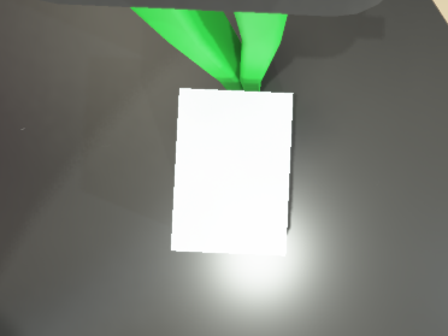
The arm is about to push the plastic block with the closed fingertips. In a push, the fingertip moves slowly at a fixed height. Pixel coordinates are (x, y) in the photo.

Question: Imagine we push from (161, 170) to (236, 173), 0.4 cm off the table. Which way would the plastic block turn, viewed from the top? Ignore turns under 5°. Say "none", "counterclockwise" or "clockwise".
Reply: none
